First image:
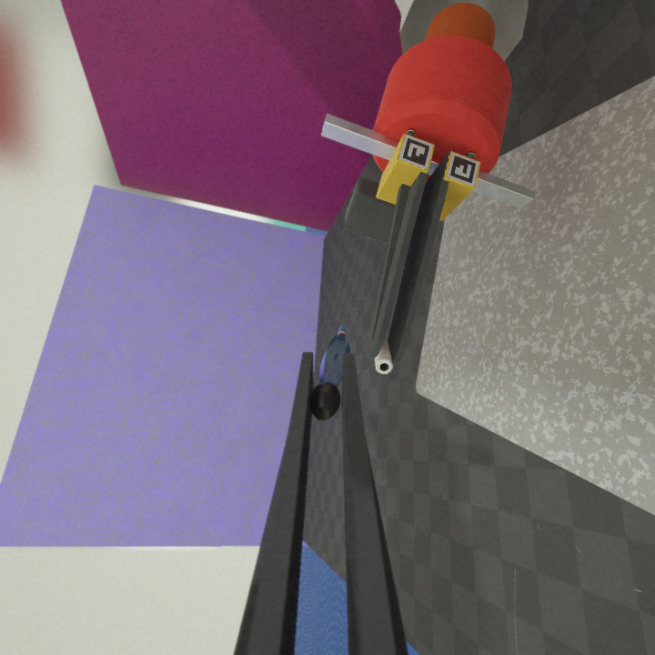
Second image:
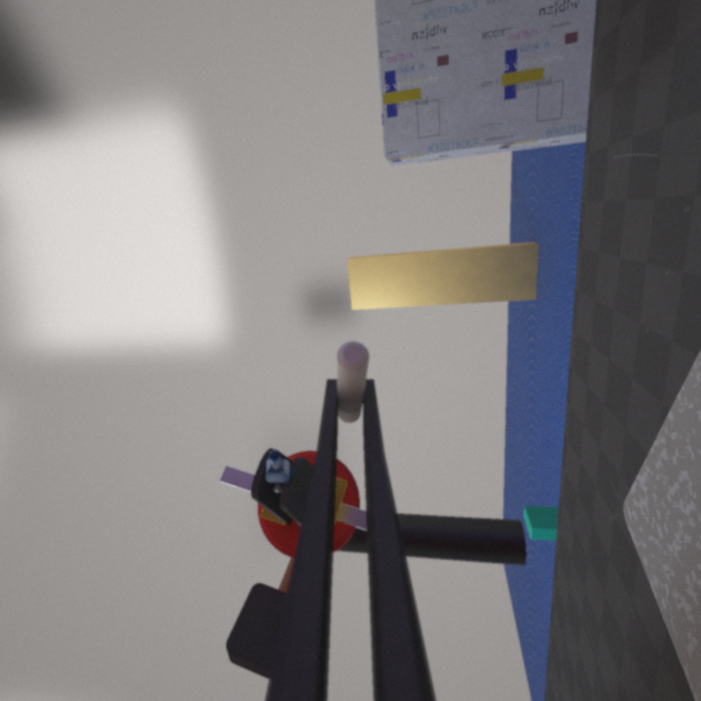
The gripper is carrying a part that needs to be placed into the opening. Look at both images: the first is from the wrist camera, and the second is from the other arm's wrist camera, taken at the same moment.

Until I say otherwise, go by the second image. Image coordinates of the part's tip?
(274, 455)
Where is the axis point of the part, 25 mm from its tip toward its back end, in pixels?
(277, 469)
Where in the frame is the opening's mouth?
(349, 412)
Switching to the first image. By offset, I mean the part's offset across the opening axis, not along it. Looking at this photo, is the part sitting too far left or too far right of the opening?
It's sitting too far left.
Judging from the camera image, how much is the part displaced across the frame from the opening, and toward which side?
16.8 mm toward the left
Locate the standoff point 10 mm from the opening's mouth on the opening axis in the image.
(386, 378)
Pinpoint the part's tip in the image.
(343, 328)
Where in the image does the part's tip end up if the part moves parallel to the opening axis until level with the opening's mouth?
(343, 325)
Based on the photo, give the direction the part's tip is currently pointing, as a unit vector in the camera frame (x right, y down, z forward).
[0.14, -0.38, 0.91]
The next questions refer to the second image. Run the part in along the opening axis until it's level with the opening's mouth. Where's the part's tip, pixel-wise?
(272, 453)
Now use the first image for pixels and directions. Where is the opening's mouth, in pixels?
(384, 367)
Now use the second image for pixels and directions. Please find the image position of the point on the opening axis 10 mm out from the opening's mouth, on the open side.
(348, 420)
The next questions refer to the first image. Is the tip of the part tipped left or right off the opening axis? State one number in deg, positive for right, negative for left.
5
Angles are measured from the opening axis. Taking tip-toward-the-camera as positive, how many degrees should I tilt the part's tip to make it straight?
3 degrees
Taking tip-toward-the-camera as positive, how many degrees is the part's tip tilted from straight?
-3 degrees
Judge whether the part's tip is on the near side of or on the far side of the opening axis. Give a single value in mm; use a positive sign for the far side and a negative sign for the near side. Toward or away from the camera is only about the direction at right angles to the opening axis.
-23.0
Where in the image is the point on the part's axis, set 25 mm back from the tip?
(337, 353)
